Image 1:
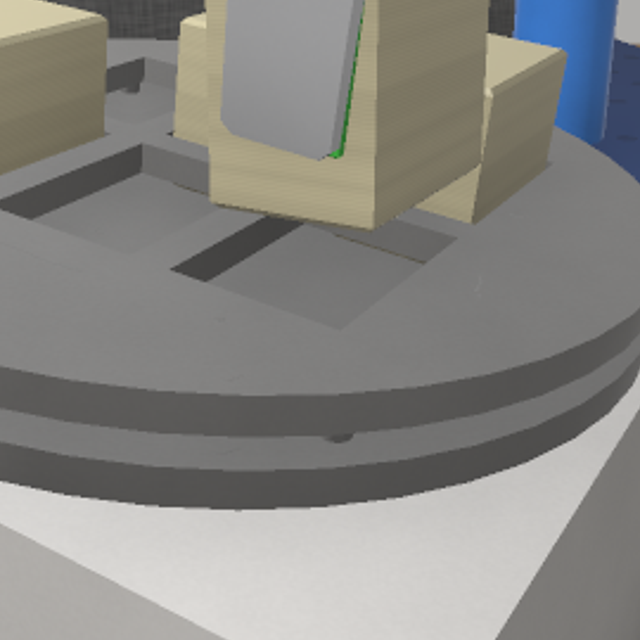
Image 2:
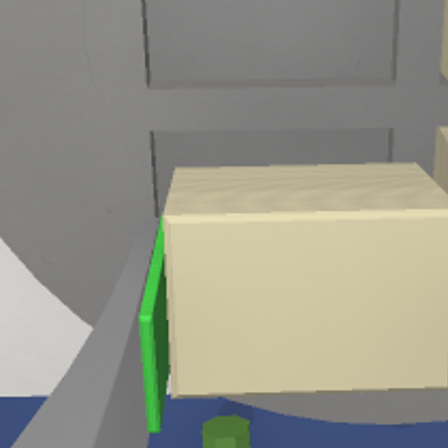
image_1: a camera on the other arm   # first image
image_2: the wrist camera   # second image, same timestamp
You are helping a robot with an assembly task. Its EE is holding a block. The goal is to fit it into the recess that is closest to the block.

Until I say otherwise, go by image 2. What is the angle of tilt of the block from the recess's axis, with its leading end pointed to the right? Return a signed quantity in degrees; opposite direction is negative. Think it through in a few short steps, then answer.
Leading end at (296, 241)
30 mm back along its center line: (311, 299)
If it were straight, that would be at (304, 325)
The difference has a component of 8.3 px to the right
At about 7.19 px/mm, that's 8.3 / 7.19 = 1.2 mm
Its tail end leans asin(1.2 / 30) = 2° that way, so its leading end points to the left
So: -2
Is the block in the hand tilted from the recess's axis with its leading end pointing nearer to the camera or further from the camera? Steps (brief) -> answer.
If it were straight, the block would be seen about 23° from end-on
It's seen about 16° from end-on
Its tail end leans 23 - 16 = 7° nearer to the camera, so its leading end points further from the camera
So: Further
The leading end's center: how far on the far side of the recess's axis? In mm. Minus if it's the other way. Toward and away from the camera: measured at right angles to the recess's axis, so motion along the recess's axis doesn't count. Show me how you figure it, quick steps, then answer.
Image 2: leading end at (296, 241), recess at (272, 207)
Image 1: leading end at (352, 187), recess at (321, 252)
Let g be the gap along the axis, d the offset away from image 2's camera, and s the offset to the right in image 2
s ≈ 3.6 mm
In image 2 it looks 5.8 mm out along the axis: 0.36 g + 0.93 d - 0.03 s = 5.8
In image 1 it looks 10.4 mm out along the axis: 0.91 g - 0.15 d + 0.38 s = 10.4
Solving: g = 10.3 mm, d = 2.4 mm
So: 2.4
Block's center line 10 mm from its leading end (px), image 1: (353, 124)
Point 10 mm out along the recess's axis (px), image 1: (329, 193)
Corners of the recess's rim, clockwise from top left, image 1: (169, 269), (307, 192), (458, 237), (340, 330)
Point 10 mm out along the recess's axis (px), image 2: (273, 229)
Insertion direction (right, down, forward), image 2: [-0.01, -0.43, 0.90]
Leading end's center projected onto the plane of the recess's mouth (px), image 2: (293, 218)
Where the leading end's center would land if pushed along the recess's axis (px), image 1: (344, 249)
